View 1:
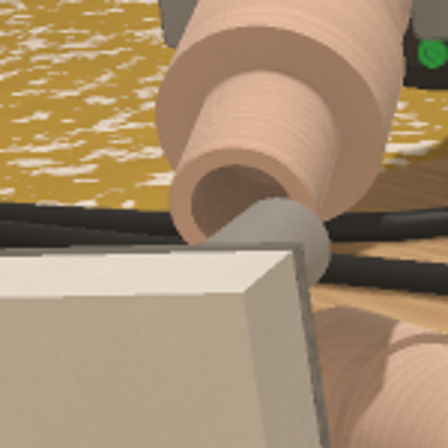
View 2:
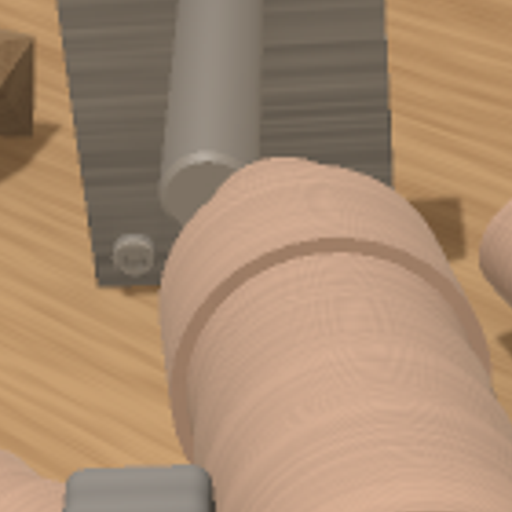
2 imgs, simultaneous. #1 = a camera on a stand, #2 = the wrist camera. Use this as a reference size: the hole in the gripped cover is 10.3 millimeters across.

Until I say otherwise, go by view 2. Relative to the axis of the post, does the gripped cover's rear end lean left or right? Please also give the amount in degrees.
6° right

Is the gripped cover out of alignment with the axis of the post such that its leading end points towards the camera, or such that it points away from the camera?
Away

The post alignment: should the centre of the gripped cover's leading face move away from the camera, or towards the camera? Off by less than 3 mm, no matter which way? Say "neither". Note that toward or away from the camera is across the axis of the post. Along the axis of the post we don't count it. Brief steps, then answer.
View 2: leading end at [282, 232], post at [208, 197]
View 1: leading end at [242, 209], post at [285, 243]
Let g be the gap along the axis, d the offset away from view 2's camera, and s the offset to the right in view 2
s ≈ 7.0 mm
In view 2 it looks 2.8 mm out along the axis: 0.55 g + 0.83 d - 0.03 s = 2.8
In view 1 it looks -1.0 mm out along the axis: 0.43 g - 0.45 d - 0.79 s = -1.0
Solving: g = 8.5 mm, d = -2.0 mm
Answer: neither
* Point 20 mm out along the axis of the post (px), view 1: [347, 190]
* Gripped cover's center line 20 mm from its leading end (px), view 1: [274, 119]
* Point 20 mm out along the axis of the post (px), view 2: [200, 324]
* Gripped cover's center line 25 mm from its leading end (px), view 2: [315, 337]
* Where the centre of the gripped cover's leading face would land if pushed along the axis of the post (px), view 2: [282, 182]
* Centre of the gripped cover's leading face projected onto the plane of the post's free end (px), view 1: [212, 232]
